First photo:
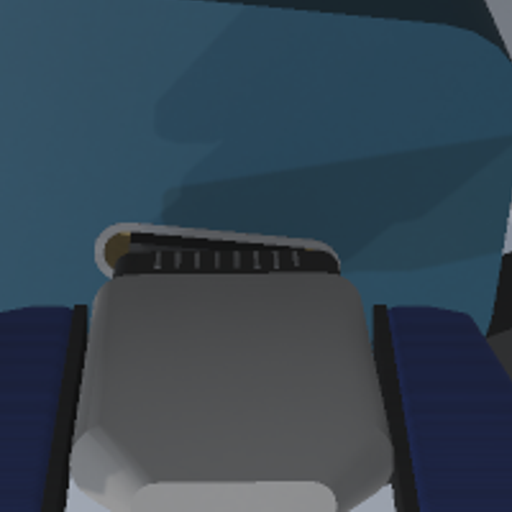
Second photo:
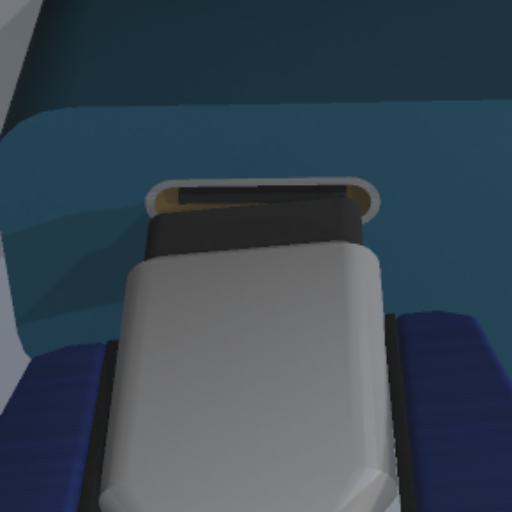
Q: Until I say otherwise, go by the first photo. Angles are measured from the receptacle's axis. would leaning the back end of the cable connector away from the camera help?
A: yes
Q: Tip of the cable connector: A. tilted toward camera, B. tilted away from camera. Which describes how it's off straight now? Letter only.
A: B
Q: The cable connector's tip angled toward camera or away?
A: away
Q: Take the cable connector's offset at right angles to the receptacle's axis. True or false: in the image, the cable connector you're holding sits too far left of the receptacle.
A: False
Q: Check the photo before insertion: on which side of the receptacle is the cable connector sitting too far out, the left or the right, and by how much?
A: The right, 1.0 mm
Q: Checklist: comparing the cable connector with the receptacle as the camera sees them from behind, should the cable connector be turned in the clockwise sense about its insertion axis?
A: Yes
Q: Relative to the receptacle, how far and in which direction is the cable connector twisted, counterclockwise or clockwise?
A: It's twisted 6.2° counterclockwise.
